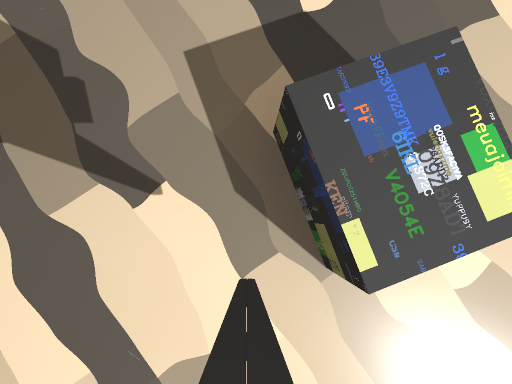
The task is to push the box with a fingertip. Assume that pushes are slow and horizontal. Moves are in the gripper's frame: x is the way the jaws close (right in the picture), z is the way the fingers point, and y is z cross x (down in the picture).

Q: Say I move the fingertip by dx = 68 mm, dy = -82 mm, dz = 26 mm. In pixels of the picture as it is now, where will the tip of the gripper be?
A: [389, 94]

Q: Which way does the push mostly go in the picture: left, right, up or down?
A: up

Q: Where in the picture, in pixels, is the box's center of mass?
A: [380, 167]

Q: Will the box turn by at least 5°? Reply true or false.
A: true
